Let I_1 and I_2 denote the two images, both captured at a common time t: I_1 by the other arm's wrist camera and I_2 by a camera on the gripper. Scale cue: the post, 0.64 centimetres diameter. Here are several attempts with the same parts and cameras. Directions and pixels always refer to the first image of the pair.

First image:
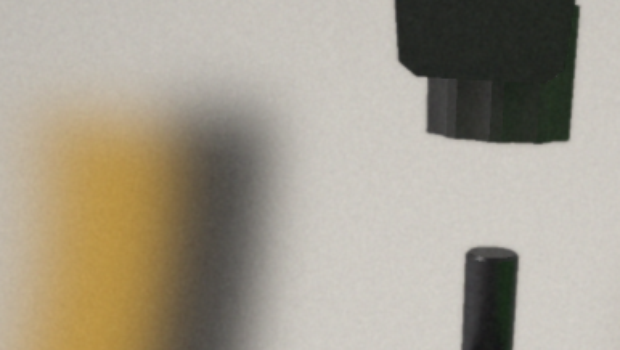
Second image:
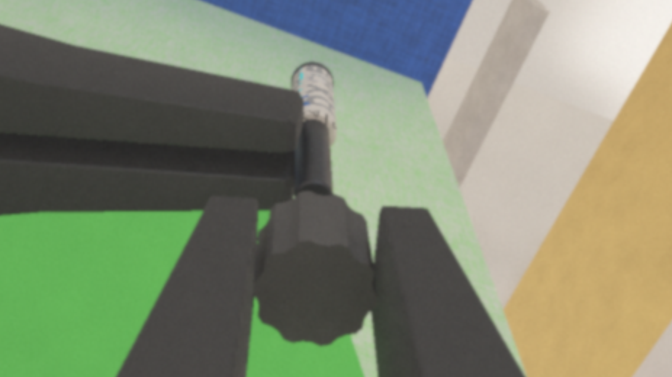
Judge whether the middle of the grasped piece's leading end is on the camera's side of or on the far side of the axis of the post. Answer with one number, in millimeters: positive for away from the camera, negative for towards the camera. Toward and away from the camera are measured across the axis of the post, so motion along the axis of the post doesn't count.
0.0

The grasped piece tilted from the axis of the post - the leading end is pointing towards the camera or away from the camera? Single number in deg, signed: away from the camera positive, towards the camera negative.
0

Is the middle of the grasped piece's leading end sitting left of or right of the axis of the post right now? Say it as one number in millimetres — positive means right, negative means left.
0.0

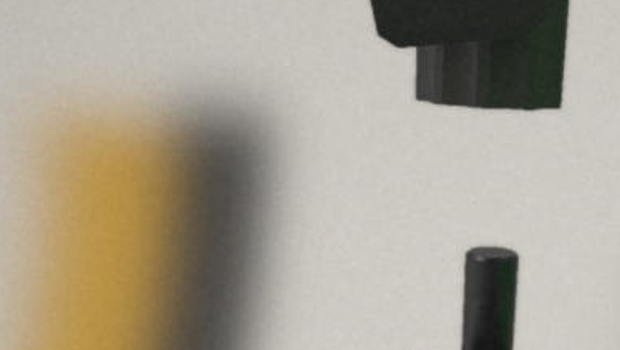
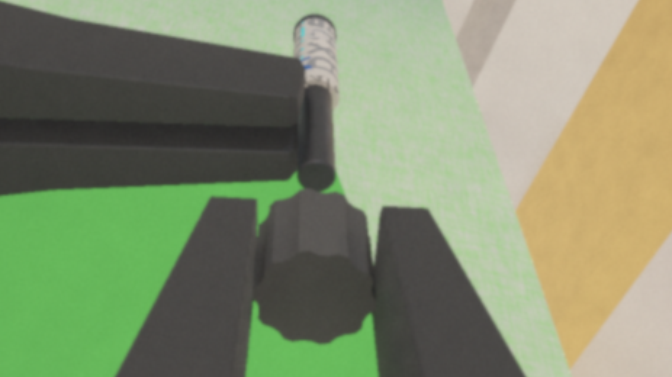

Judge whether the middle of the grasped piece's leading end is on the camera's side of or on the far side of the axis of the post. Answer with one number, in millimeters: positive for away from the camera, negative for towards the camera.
-0.5

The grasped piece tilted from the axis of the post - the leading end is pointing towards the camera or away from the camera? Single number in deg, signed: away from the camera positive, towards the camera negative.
0

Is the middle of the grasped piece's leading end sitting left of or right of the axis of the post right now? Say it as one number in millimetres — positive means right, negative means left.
-1.2

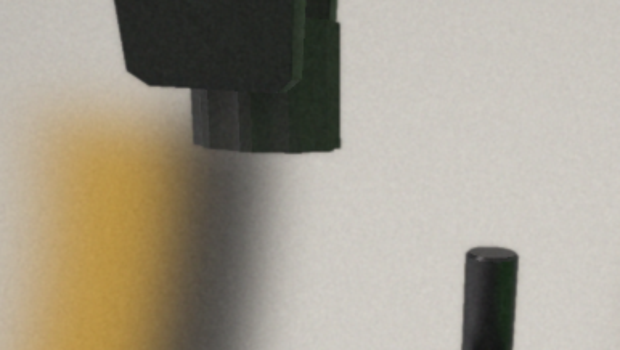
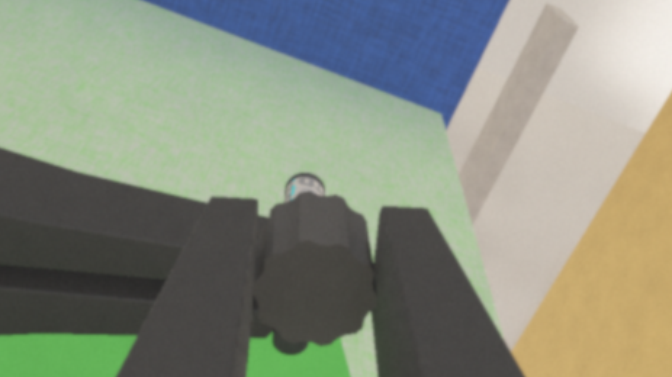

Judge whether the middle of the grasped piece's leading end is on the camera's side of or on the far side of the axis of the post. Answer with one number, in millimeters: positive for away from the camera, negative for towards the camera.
5.0

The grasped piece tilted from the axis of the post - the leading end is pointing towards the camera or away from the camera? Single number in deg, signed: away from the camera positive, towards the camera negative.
-2

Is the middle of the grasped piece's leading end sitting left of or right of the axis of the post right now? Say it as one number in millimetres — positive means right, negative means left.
-25.8

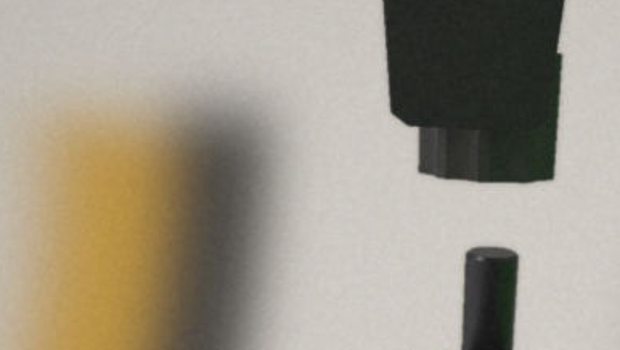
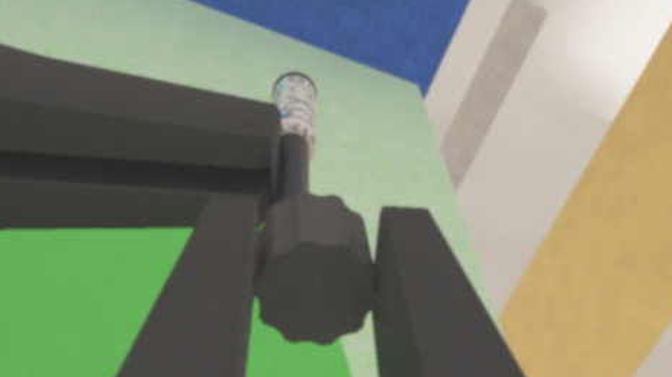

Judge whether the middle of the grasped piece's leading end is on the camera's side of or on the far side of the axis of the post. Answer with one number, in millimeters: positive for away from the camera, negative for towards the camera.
3.5

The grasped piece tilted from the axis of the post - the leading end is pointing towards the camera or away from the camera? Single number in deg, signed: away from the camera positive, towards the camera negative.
-2

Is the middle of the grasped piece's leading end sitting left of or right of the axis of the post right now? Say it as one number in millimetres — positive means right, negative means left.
-1.1

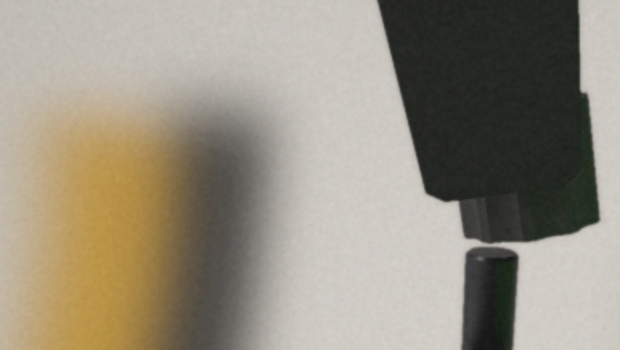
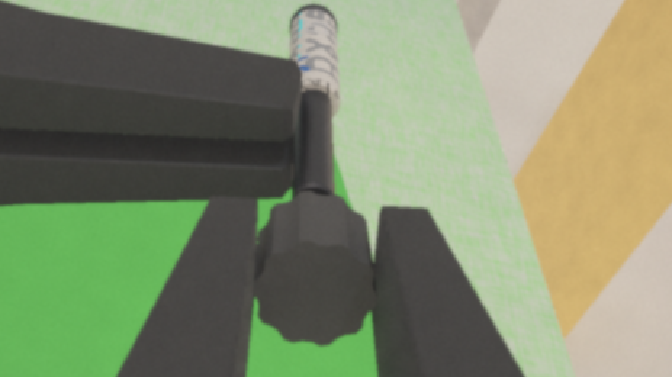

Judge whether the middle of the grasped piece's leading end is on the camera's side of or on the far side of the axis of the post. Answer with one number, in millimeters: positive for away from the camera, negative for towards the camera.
0.6

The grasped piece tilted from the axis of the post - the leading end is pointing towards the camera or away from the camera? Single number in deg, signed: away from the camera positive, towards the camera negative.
1

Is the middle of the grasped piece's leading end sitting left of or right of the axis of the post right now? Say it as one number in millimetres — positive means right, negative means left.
4.5
